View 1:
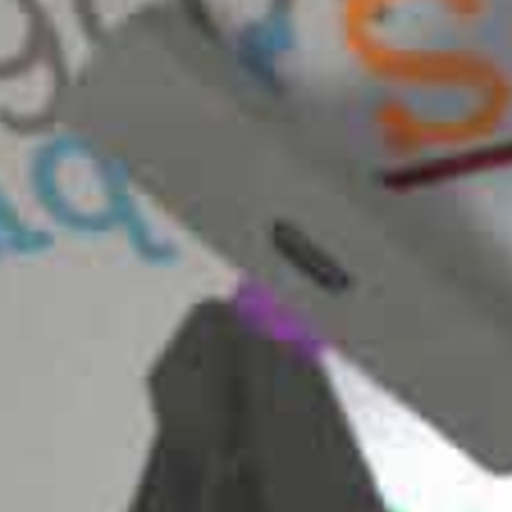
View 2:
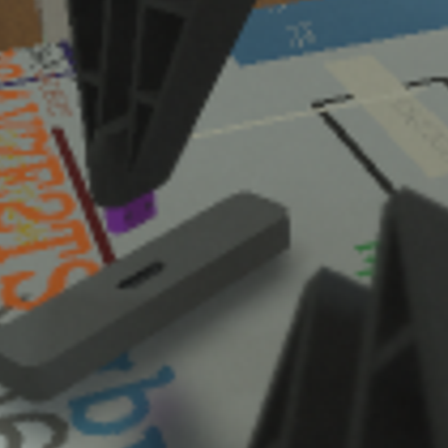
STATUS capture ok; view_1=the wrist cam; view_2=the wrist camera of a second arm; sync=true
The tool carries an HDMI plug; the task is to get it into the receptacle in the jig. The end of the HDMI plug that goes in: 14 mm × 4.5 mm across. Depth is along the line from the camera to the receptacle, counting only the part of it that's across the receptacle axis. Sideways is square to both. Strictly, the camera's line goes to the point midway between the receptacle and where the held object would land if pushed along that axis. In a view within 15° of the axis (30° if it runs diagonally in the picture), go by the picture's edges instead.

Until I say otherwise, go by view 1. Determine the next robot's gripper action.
It's lined up and straight, so slide it straight in.
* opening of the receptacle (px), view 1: (308,259)
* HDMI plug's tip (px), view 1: (276,318)
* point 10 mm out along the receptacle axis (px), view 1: (289,295)
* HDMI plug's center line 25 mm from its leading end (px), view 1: (213,436)
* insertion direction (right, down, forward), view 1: [0.29, -0.50, 0.82]
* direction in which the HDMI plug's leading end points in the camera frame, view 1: [0.29, -0.50, 0.82]
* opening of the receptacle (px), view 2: (142,275)
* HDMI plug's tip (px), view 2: (135,222)
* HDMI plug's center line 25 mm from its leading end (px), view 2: (122,133)
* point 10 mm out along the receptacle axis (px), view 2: (137,242)
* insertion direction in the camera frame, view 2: [0.02, 0.90, 0.44]
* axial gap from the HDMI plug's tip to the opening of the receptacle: 15.7 mm
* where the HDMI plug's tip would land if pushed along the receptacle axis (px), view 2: (142,275)
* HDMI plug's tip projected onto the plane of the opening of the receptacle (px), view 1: (308,259)
